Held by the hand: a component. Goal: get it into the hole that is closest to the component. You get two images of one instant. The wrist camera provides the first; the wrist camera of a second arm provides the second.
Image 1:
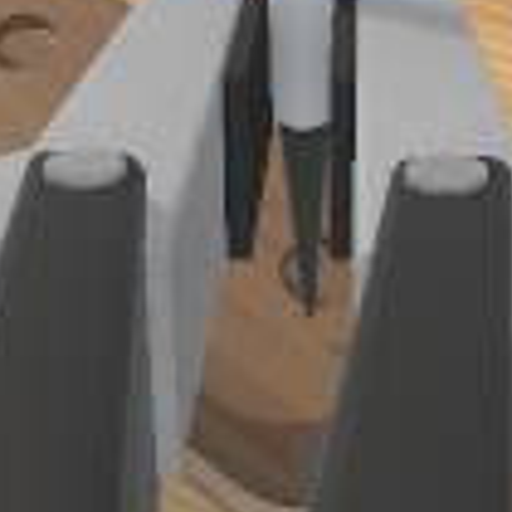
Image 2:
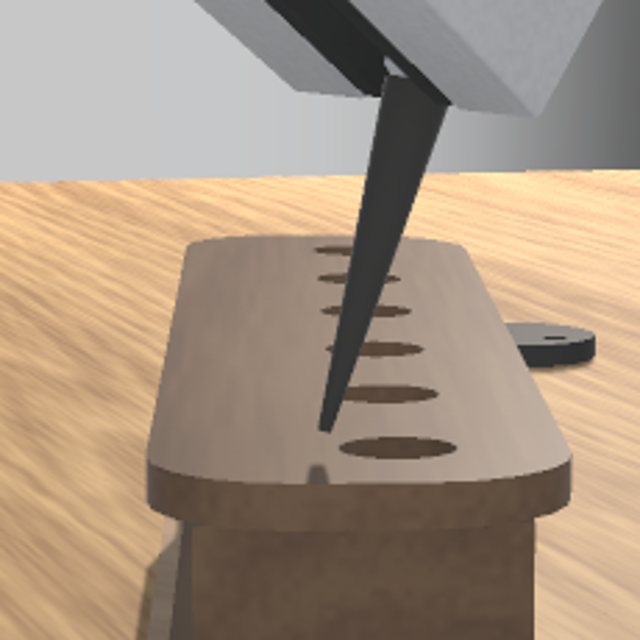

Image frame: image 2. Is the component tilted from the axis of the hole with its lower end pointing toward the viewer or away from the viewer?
toward
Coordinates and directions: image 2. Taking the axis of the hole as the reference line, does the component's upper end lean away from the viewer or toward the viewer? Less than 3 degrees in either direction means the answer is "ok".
away
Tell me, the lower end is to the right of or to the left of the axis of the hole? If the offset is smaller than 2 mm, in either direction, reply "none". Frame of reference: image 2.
left
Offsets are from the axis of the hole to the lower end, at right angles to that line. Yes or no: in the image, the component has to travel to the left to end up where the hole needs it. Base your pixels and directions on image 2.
No
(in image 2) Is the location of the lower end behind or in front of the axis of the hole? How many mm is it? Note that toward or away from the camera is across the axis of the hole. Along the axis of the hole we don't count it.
in front, 3 mm
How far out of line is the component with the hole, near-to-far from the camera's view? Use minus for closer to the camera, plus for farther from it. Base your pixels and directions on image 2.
-3 mm
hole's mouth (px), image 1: (320, 270)
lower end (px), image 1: (309, 315)
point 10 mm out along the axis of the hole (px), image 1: (317, 227)
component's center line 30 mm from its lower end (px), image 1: (303, 90)
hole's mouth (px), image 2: (397, 447)
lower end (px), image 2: (324, 431)
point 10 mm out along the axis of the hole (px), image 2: (398, 316)
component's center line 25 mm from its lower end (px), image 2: (412, 108)
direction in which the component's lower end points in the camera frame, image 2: [-0.25, 0.96, -0.10]
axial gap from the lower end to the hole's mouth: 2 mm
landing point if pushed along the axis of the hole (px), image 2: (324, 456)
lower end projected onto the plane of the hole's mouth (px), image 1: (309, 322)
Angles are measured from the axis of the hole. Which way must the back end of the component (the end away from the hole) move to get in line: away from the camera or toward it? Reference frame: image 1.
Toward it
